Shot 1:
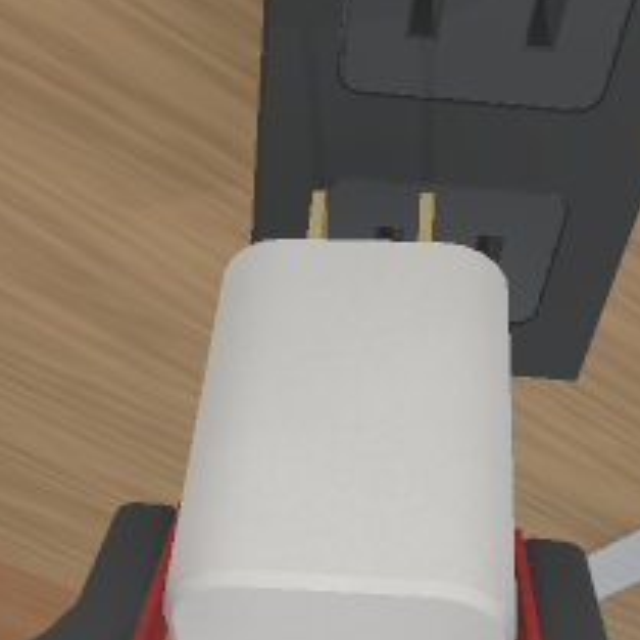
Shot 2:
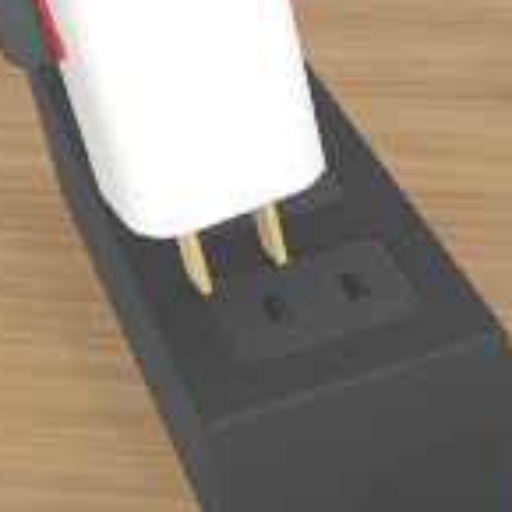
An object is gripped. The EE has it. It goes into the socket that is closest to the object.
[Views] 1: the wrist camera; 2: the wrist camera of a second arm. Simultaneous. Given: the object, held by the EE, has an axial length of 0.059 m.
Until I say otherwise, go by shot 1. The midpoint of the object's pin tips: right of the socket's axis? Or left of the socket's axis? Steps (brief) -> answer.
Tip at [373, 209], socket at [435, 254]
Gap along the axis ≈ 2.3 mm
Pushed straight in, it lands at [373, 196]
Its miss has a component of 61.7 px left
Scale that way ≈ 8.07 px/mm
Offset = 61.7 / 8.07 = 7.6 mm
So: Left
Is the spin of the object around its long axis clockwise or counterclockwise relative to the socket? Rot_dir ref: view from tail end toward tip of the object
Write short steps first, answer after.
Across its tip, its midline runs from [314, 208] to [432, 211]
Matched to the socket, that would run from [315, 203] to [432, 216]
So it's rolled about 7° counterclockwise
So: Counterclockwise
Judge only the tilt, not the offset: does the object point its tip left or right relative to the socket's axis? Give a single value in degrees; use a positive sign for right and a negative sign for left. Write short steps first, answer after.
Tip at [373, 209]
50 mm back along its center line: [345, 571]
If it were straight, that would be at [365, 573]
The difference has a component of 20.4 px left
At about 10.65 px/mm, that's 20.4 / 10.65 = 1.9 mm
Its tail end leans asin(1.9 / 50) = 2° that way, so its tip points right
So: 2
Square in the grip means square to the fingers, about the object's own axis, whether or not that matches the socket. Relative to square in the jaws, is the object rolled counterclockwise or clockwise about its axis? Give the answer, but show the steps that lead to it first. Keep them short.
Across its tip, its midline runs from [314, 208] to [432, 211]
Square in the fingers, that would run from [314, 205] to [432, 214]
So it's rolled about 4° counterclockwise
So: Counterclockwise
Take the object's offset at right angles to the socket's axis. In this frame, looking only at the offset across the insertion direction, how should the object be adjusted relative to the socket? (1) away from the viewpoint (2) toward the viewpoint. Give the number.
1
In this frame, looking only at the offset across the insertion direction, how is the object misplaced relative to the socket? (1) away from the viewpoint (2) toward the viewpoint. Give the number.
2
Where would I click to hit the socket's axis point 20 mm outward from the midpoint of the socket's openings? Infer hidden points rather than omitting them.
[438, 376]
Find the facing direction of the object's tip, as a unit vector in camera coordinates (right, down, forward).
[0.10, -0.74, 0.67]
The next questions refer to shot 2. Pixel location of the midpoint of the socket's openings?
[313, 295]
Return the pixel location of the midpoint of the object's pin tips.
[238, 270]
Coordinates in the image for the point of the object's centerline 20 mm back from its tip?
[209, 164]
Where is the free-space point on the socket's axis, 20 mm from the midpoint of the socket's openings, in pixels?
[293, 189]
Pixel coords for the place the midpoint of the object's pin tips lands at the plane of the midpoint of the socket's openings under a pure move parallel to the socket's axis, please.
[241, 281]
